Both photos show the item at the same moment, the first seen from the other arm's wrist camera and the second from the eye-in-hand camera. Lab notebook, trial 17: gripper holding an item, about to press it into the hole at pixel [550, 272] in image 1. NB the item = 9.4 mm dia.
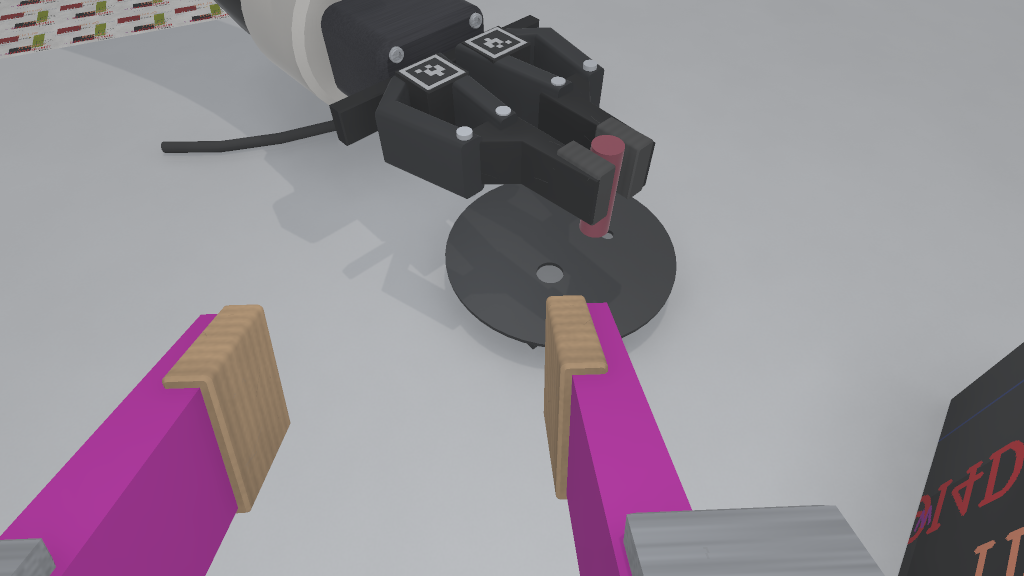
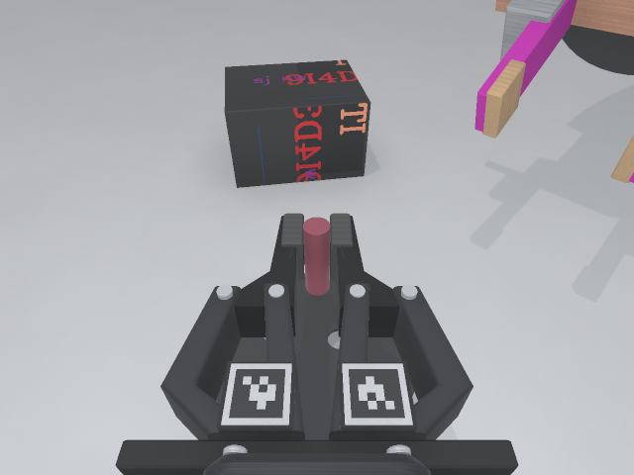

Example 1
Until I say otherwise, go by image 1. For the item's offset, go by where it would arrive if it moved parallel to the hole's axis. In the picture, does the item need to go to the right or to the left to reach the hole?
It needs to go to the left.
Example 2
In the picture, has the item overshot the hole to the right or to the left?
It has overshot to the right.
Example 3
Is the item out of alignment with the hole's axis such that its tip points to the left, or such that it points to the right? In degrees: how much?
0°
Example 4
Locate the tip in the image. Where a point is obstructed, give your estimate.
(593, 227)
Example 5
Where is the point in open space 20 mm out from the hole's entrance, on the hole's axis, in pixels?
(553, 232)
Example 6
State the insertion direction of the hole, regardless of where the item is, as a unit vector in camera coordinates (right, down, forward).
[0.00, 0.63, 0.77]
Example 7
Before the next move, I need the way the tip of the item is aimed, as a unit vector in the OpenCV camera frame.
[-0.01, 0.64, 0.77]
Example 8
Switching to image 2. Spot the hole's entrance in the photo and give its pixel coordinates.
(339, 338)
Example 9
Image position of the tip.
(317, 286)
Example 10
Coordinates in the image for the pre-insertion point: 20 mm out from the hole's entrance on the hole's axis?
(341, 309)
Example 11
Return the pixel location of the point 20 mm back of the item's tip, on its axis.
(317, 250)
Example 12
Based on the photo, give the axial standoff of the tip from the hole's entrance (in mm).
23.0
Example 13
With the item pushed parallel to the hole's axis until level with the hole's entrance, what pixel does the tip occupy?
(317, 320)
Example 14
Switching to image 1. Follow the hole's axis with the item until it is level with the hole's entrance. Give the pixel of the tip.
(586, 273)
